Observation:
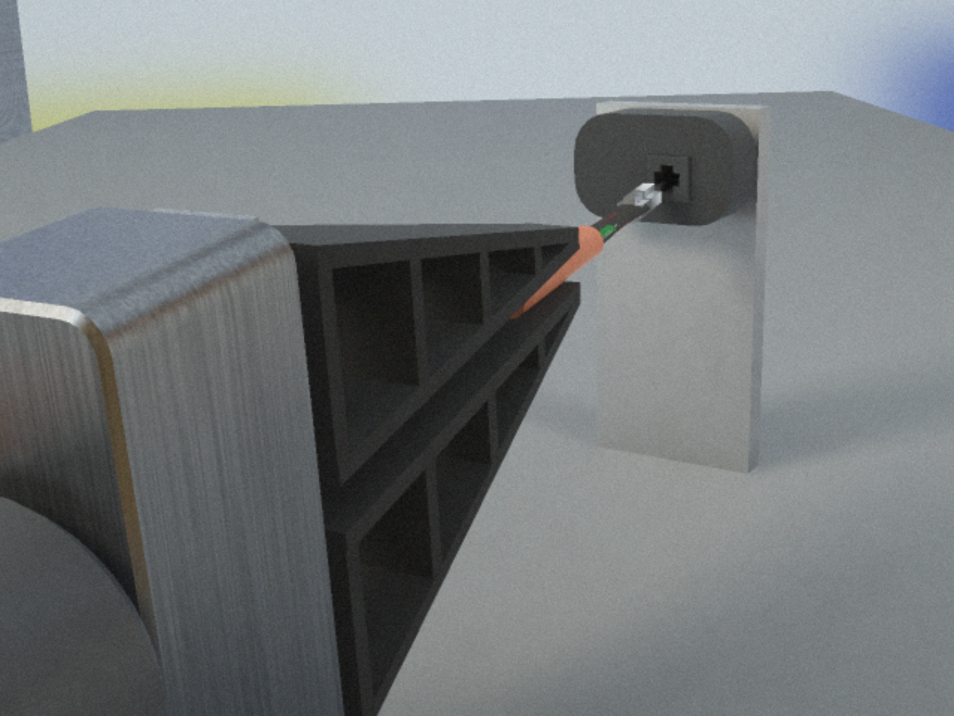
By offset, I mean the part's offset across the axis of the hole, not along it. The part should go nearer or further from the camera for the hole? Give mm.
Nearer, 4 mm.
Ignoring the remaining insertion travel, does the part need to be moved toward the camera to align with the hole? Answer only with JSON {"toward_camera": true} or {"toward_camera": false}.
{"toward_camera": true}
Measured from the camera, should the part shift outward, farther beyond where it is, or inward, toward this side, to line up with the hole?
Inward
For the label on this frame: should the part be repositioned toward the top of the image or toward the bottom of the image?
Top
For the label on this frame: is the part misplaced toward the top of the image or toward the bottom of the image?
Bottom
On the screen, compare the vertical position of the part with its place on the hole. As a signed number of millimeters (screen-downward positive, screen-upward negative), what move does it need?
-3 mm
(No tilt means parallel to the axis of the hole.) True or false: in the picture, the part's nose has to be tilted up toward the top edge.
False
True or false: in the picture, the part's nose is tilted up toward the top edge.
True
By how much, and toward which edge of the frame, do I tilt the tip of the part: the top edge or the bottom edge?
6.9° toward the bottom edge
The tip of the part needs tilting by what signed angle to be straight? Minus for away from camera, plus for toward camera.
+3.5°
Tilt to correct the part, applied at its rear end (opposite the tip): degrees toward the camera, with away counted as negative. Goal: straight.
-3.5°
